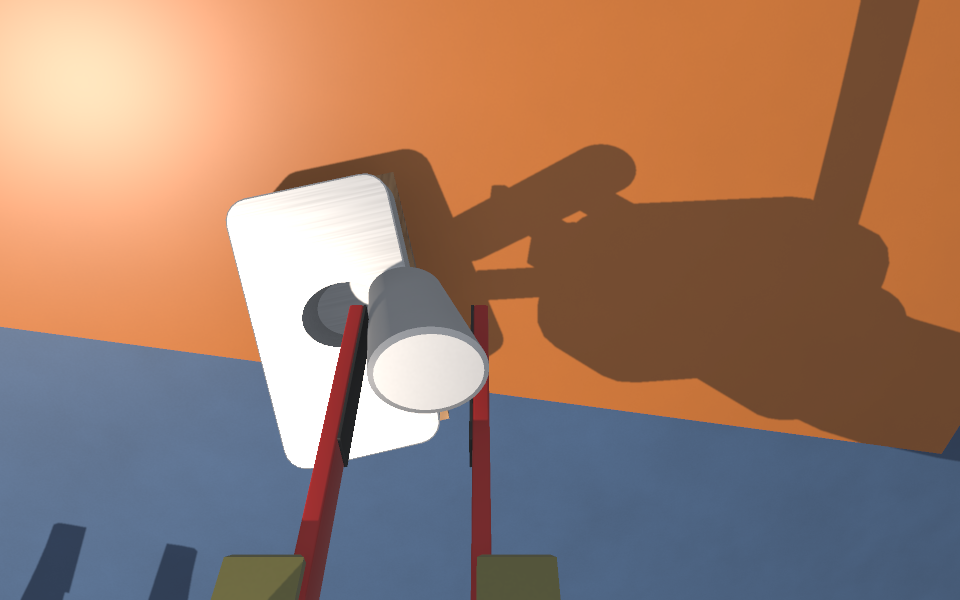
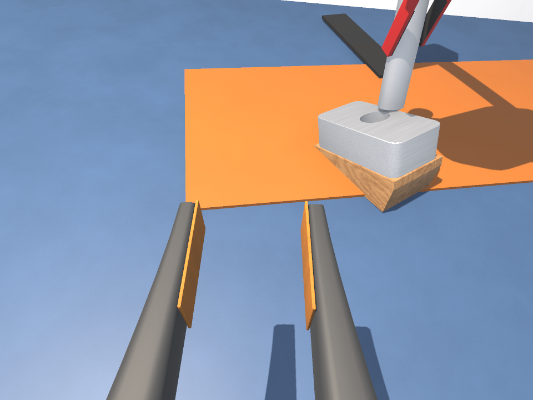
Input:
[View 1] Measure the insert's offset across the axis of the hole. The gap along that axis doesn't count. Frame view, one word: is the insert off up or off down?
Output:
up
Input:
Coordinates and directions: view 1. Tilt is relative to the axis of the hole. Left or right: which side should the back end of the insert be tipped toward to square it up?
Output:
Left
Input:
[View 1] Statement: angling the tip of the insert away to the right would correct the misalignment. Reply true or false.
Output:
true
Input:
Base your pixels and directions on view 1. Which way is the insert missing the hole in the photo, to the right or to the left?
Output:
It's missing it to the right.
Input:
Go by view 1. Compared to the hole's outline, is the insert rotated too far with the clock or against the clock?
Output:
with
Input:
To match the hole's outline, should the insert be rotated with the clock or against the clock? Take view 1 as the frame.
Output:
against
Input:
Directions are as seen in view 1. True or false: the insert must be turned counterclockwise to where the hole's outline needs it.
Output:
True
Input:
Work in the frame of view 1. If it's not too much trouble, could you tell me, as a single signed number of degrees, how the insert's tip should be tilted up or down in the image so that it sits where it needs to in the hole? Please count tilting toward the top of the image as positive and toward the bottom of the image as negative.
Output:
-6°
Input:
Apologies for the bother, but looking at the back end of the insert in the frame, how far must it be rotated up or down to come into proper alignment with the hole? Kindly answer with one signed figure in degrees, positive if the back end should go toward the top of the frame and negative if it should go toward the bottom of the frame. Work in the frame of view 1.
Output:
+6°
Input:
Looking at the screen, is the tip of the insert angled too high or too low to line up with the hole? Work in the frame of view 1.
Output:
Too high
